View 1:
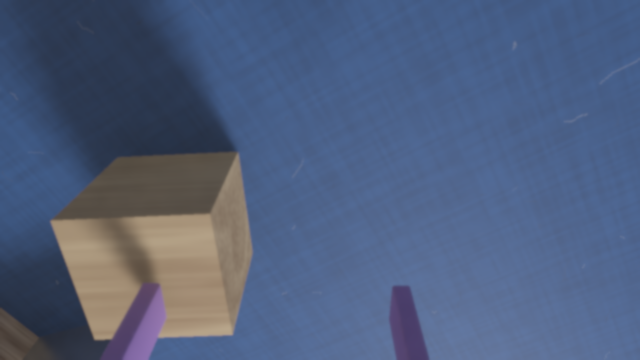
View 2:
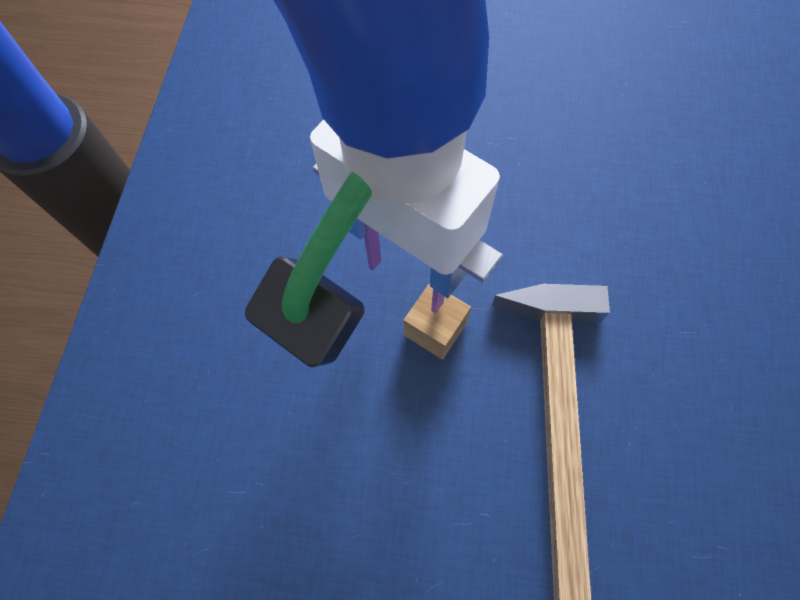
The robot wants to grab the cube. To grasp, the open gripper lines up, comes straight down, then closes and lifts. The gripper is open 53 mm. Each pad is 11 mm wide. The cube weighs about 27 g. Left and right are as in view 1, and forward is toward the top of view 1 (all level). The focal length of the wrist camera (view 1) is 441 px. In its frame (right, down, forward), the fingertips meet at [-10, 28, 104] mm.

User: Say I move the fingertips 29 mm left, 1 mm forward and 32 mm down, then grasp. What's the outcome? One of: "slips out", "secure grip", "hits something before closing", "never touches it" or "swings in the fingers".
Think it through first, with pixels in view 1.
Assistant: Open fingertips: [103, 222] and [279, 224]
Their height above the table: 6 mm
Way in: clear.
The fingers overlap it by 30 mm from their tips.
Width at the pads: 35 mm
Once gripped, the pads press on it head-on.
Weight: about 27 g
Center of mass: [171, 239], 2 mm horizontally from the middle of where it's gripped
The pads can hold that.
Answer: secure grip
